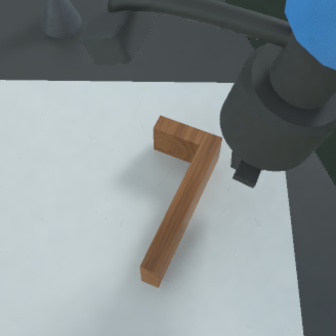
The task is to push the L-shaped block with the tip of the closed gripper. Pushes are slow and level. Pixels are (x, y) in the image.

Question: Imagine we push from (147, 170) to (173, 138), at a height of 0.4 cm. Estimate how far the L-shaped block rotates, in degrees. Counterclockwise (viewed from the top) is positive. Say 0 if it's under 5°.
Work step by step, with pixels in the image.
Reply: In the image, it goes mostly up.
The center of mass is at (182, 190). Projected to the push's height, it's at (181, 197).
The push's line passes left of the center of mass.
Pushing up, left of the center of mass, turns it clockwise.
Answer: -12
